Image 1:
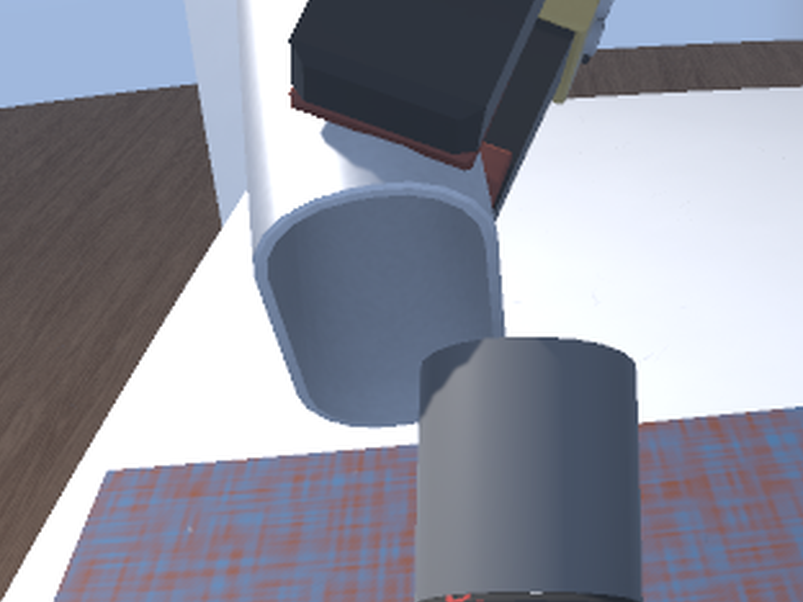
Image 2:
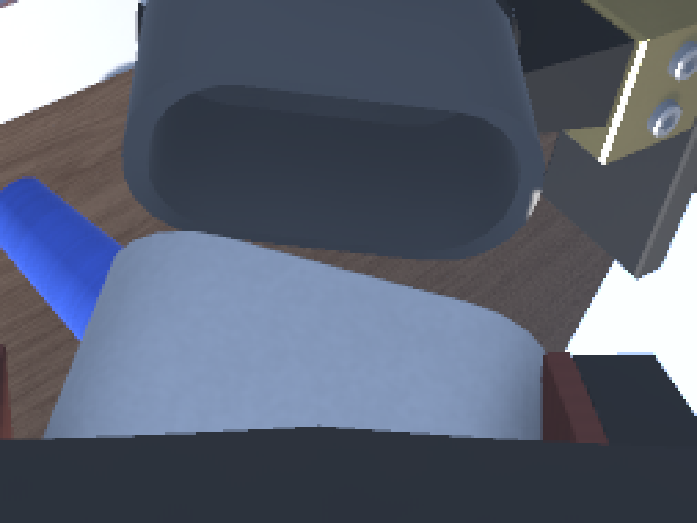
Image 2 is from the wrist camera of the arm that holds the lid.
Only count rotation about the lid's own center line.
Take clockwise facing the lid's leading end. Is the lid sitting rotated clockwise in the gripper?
no
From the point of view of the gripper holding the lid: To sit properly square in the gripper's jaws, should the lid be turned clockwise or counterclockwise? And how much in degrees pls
counterclockwise, 7 degrees
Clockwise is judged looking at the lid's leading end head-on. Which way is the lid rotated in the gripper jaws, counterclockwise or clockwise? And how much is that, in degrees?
counterclockwise, 7 degrees
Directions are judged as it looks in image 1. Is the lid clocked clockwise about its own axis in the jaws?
no
